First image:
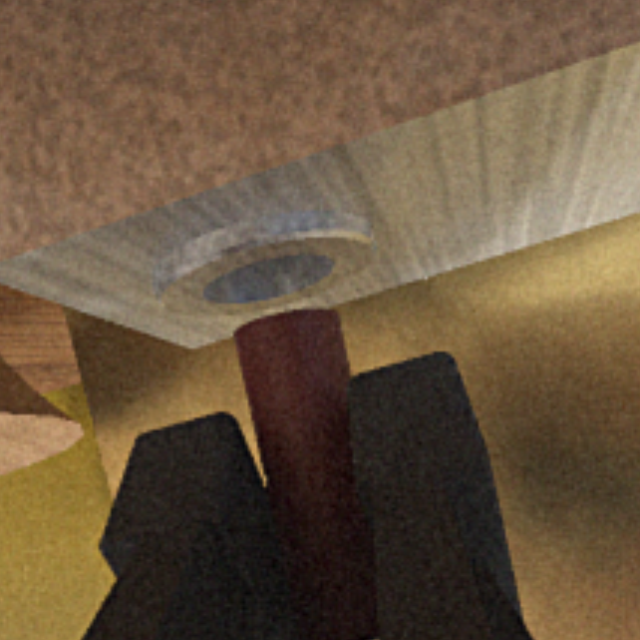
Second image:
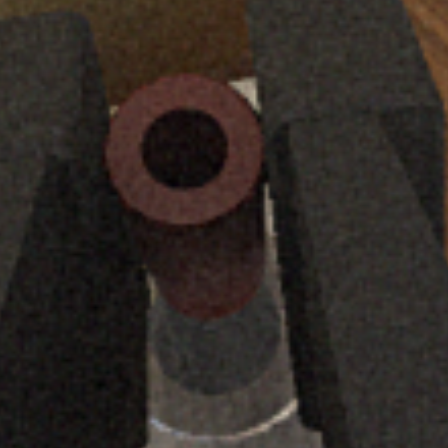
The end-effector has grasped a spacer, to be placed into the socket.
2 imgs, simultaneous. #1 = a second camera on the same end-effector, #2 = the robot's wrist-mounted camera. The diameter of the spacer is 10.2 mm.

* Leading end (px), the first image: (286, 324)
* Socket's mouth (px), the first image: (269, 280)
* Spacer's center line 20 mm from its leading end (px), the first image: (330, 530)
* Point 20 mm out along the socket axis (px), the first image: (325, 499)
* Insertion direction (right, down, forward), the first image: [-0.25, -0.97, -0.01]
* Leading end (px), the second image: (208, 262)
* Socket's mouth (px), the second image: (214, 326)
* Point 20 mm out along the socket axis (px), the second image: (191, 276)
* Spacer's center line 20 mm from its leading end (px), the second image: (194, 197)
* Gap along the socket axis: 3.0 mm
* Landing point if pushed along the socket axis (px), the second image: (211, 269)
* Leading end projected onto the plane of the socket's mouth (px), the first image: (278, 294)
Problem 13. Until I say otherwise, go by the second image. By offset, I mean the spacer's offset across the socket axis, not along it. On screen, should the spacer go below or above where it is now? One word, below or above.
below
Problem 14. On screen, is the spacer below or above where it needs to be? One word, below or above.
above
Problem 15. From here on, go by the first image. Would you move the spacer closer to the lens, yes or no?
Yes
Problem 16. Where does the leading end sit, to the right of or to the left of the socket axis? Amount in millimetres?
0.5 mm right
